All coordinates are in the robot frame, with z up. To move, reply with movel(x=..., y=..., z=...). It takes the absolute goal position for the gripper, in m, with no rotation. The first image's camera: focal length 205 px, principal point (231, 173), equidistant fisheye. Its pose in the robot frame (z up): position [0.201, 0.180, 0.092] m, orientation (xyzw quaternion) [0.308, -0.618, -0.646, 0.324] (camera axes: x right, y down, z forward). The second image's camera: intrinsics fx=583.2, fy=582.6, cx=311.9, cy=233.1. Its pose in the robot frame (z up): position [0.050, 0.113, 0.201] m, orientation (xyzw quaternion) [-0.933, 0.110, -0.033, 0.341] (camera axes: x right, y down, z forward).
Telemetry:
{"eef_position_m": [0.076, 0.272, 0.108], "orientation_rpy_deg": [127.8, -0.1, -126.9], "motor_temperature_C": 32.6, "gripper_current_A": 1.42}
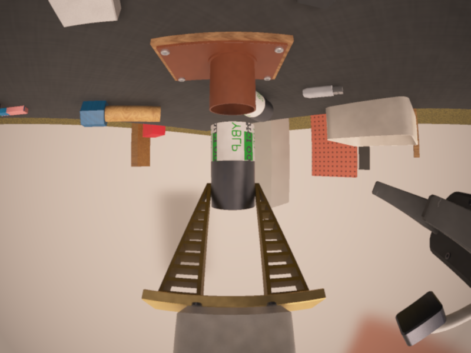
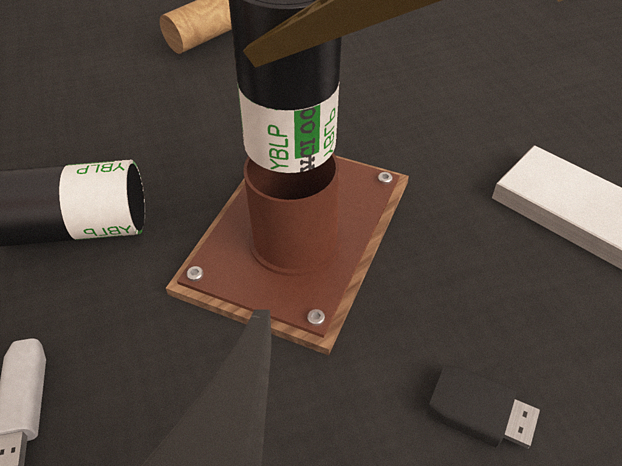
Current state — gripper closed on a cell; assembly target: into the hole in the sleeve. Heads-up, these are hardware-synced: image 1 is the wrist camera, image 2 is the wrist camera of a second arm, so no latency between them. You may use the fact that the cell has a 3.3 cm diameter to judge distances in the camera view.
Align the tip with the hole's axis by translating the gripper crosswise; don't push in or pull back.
movel(x=0.076, y=0.272, z=0.108)
